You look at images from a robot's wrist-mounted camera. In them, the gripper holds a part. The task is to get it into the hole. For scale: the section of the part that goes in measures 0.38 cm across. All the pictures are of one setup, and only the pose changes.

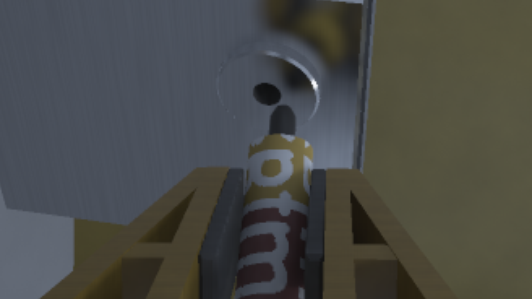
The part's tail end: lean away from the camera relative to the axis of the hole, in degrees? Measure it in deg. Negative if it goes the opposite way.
15

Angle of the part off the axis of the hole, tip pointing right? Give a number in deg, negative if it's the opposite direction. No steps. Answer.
-11

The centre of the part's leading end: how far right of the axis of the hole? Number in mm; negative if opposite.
2.9

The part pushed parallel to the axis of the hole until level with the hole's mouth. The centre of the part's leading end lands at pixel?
(287, 97)

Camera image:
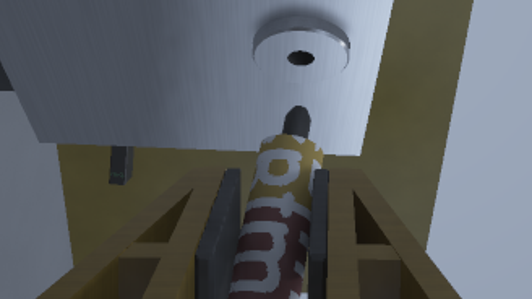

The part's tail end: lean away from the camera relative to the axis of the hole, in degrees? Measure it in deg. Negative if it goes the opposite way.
0

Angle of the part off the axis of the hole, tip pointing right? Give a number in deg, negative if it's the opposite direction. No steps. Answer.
7

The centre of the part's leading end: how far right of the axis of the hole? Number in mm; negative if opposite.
0.2

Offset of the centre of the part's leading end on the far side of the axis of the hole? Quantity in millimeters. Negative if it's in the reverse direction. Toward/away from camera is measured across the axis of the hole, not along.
-3.7

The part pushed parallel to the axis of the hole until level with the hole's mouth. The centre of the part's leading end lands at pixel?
(303, 45)
